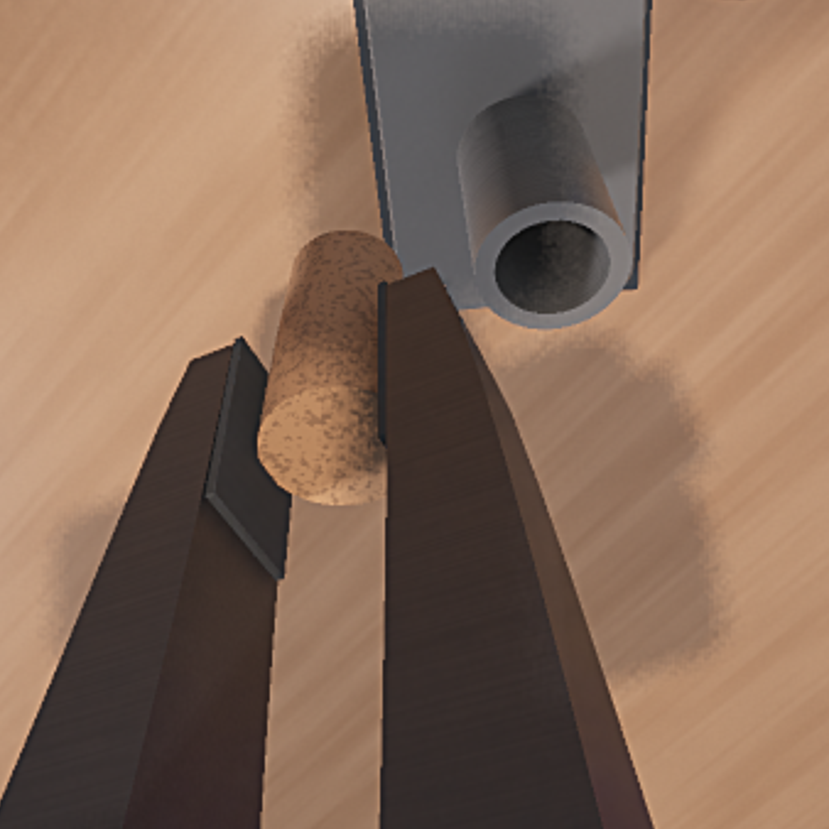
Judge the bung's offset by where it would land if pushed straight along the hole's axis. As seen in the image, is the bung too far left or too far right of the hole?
Too far left

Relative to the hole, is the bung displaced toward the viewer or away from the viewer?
Toward the viewer

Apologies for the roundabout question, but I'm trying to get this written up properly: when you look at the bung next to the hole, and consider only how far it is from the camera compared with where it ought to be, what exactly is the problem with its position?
It's too close to the camera
